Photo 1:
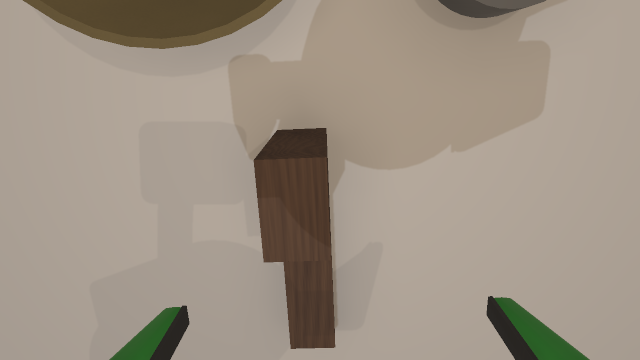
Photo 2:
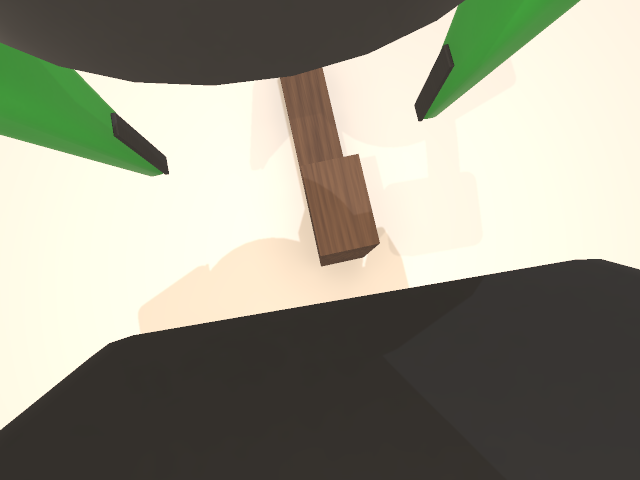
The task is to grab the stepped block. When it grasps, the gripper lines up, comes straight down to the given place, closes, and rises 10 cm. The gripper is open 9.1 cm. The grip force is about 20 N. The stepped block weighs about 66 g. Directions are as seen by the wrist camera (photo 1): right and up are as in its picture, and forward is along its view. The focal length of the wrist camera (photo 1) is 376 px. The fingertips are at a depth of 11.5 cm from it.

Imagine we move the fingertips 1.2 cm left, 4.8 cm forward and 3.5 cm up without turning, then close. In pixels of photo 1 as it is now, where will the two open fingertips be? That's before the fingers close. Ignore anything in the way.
(198, 194) and (408, 186)

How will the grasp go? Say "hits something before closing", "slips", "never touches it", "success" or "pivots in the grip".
success
